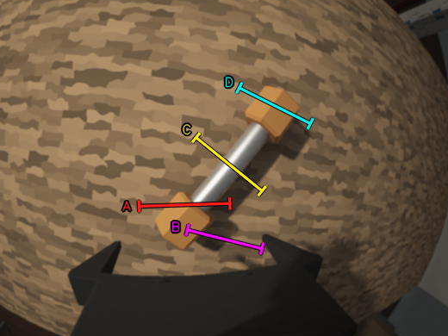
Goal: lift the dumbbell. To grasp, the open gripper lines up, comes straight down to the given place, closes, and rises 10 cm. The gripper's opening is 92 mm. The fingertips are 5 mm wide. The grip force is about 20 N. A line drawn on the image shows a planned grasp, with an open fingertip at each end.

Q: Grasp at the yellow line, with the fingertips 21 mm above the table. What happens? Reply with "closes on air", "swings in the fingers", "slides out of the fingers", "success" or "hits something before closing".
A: success
